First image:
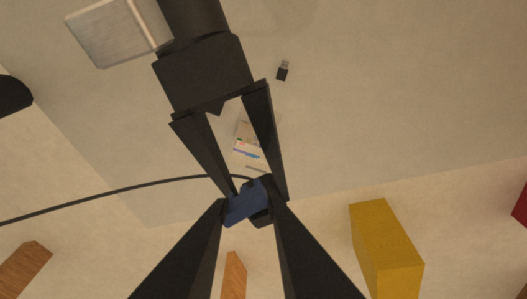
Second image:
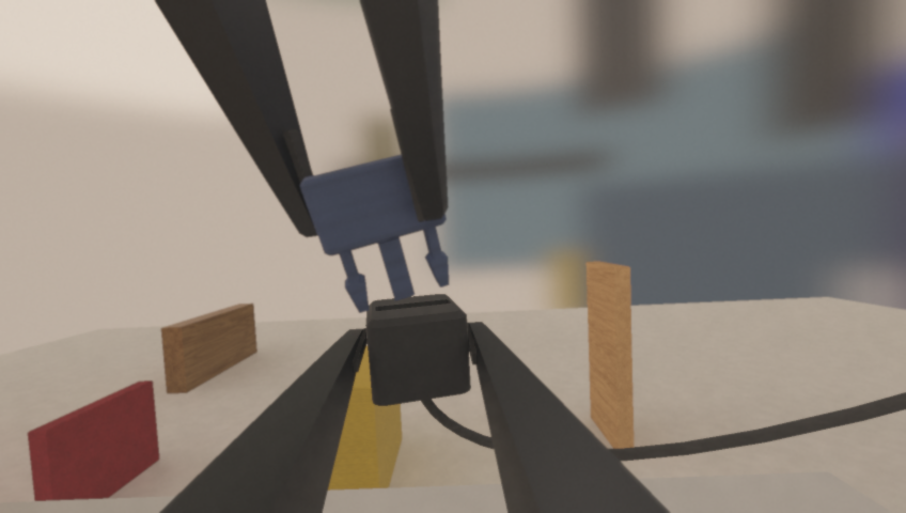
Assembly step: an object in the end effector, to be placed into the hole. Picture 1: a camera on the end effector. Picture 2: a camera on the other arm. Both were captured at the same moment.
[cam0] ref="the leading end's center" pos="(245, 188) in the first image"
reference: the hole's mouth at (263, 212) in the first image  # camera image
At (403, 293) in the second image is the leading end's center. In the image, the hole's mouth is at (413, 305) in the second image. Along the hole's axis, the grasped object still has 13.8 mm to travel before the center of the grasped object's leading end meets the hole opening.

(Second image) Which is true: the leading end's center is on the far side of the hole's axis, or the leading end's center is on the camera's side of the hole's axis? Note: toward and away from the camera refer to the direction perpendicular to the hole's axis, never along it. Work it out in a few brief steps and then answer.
The second image: leading end at (403, 293), hole at (413, 305)
The first image: leading end at (245, 188), hole at (263, 212)
Let g be the gap along the axis, d the offset away from the second image's camera, and s the offset to the right in the second image
s ≈ -3.1 mm
In the second image it looks 3.5 mm out along the axis: 0.97 g + 0.22 d = 3.5
In the first image it looks -19.0 mm out along the axis: 0.72 g + 0.63 d + 0.29 s = -19.0
Solving: g = 13.7 mm, d = -44.4 mm
So: Camera's side
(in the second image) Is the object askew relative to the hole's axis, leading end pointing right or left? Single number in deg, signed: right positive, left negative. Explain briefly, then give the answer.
Leading end at (403, 293)
30 mm back along its center line: (375, 196)
If it were straight, that would be at (395, 192)
The difference has a component of 19.6 px left
At about 3.63 px/mm, that's 19.6 / 3.63 = 5.4 mm
Its tail end leans asin(5.4 / 30) = 10° that way, so its leading end points right
So: +10
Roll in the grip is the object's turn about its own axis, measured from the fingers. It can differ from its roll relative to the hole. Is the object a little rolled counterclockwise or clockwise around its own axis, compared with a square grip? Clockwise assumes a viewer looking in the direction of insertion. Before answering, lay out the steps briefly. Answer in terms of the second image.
Across its leading end, its midline runs from (358, 308) to (446, 280)
Square in the fingers, that would run from (362, 297) to (447, 290)
So it's rolled about 28° counterclockwise
So: Counterclockwise
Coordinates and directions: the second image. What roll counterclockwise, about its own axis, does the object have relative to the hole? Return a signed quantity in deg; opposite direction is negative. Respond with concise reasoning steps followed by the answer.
Across its leading end, its midline runs from (358, 308) to (446, 280)
Matched to the hole, that would run from (358, 307) to (447, 281)
So it's rolled about 2° counterclockwise
So: +2
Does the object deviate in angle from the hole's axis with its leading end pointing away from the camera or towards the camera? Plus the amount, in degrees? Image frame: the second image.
14° away
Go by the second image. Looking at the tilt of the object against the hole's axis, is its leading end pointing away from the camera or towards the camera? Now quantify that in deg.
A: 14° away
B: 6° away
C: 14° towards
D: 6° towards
A
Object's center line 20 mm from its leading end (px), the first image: (244, 199)
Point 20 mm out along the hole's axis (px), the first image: (263, 229)
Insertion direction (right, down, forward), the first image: [0.01, -0.50, 0.87]
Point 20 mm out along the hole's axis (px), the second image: (409, 257)
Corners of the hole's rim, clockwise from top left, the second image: (375, 306), (448, 299), (451, 303), (375, 311)
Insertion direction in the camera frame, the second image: [0.06, 0.99, 0.11]
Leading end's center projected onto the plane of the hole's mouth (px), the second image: (406, 338)
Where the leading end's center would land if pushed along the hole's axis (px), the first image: (246, 178)
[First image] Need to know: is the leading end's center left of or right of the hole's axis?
Left
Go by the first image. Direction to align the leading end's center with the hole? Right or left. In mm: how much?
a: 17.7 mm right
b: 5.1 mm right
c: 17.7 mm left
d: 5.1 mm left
a
